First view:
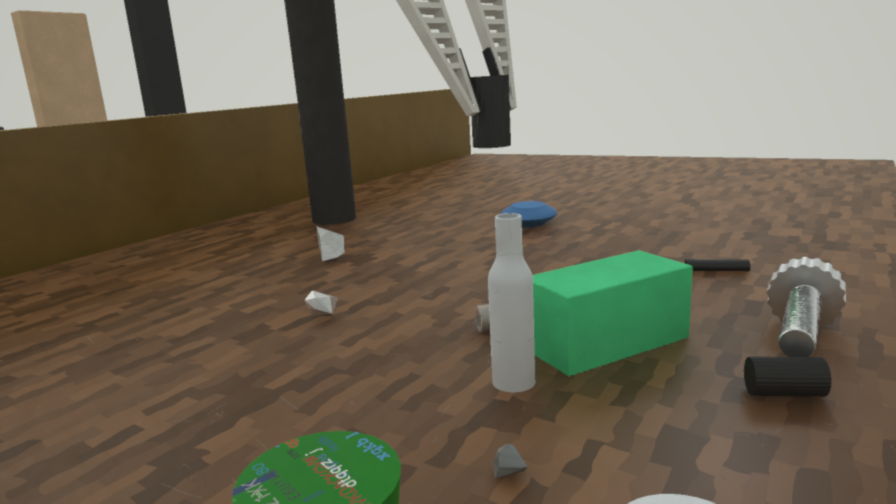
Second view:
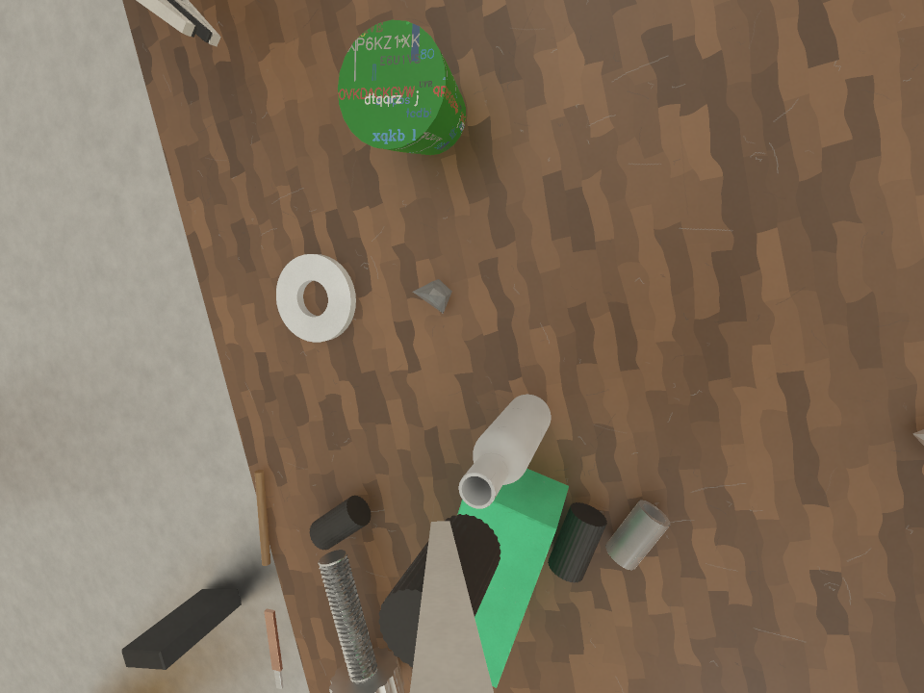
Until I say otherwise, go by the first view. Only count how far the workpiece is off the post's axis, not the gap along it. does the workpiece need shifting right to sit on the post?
yes
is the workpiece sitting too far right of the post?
no
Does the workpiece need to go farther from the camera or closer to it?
Closer to the camera, by 4.5 mm.
